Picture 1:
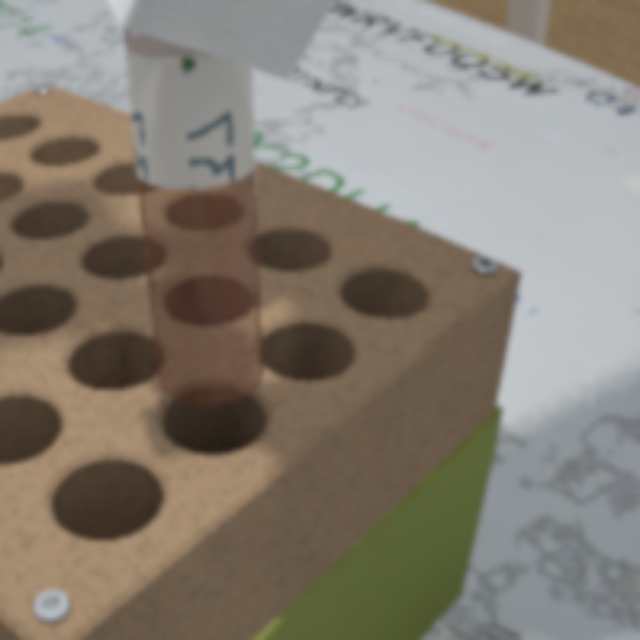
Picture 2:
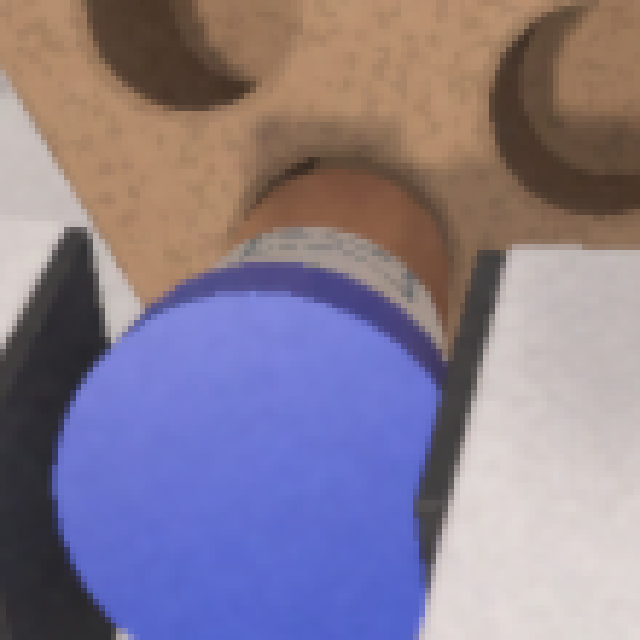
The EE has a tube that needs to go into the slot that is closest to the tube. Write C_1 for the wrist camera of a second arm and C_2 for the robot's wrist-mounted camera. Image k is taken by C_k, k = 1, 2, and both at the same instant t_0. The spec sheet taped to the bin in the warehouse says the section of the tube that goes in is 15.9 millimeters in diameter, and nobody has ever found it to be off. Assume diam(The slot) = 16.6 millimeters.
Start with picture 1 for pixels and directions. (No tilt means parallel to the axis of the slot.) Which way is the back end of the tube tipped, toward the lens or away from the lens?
Away from the lens
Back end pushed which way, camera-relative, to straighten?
Toward the camera.
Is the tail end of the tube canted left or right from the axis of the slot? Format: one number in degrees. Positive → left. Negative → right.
1.3
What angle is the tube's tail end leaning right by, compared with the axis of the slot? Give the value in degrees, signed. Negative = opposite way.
-1.3
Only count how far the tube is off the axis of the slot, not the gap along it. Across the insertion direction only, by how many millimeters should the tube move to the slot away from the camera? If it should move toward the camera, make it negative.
-0.9 mm
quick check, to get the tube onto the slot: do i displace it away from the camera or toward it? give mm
toward the camera, 0.9 mm
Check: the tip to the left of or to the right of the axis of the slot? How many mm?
Left, 0.2 mm
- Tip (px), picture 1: (211, 379)
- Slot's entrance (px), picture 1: (214, 414)
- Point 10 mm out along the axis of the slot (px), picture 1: (211, 365)
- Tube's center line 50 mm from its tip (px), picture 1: (188, 62)
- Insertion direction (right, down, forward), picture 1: [0.01, 0.74, 0.68]
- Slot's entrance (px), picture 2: (342, 261)
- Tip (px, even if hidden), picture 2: (341, 274)
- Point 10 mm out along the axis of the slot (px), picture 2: (322, 280)
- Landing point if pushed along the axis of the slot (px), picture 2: (354, 262)
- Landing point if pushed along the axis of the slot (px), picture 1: (212, 411)
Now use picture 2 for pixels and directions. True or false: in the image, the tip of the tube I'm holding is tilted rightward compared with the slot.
False
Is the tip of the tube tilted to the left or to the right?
The tip is tilted to the left.
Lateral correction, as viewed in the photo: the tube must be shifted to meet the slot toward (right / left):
Left
